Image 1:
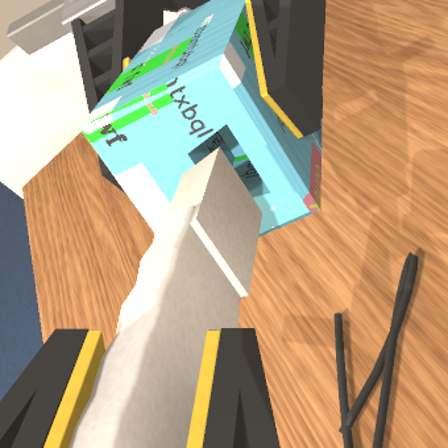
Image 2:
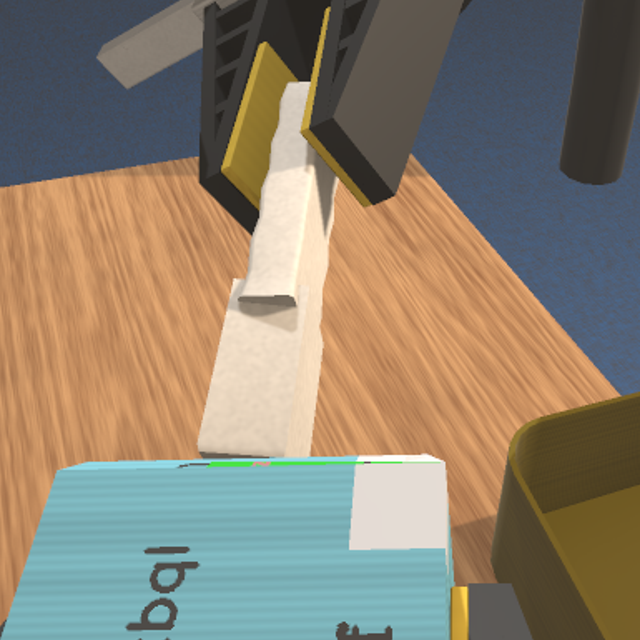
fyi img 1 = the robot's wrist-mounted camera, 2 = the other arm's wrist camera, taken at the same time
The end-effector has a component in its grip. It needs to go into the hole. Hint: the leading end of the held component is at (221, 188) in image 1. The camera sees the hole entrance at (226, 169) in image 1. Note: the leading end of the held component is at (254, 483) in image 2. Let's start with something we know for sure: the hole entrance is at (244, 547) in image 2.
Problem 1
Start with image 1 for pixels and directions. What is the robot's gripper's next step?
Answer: It's lined up and straight, so guide it straight in.
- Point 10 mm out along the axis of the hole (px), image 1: (217, 202)
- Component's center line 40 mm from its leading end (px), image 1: (163, 391)
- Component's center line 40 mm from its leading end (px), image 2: (302, 191)
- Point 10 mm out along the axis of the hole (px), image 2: (260, 448)
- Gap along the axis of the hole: 6.2 mm
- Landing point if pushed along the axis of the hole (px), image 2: (243, 547)
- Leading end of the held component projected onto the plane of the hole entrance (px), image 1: (226, 168)
